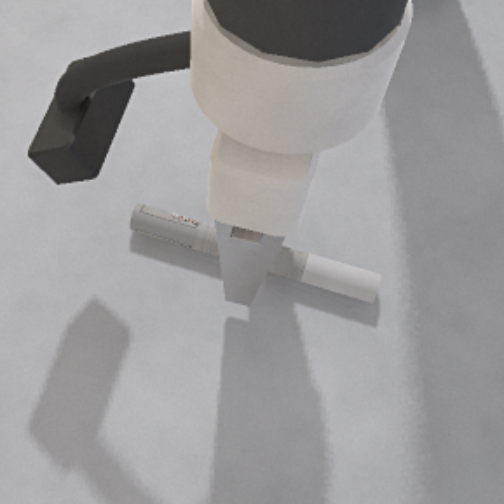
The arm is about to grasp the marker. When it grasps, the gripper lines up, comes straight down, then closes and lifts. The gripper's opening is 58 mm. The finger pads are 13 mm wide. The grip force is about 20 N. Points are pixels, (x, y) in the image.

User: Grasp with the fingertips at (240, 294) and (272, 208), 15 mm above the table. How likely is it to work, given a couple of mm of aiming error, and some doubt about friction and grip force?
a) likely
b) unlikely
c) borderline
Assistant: b
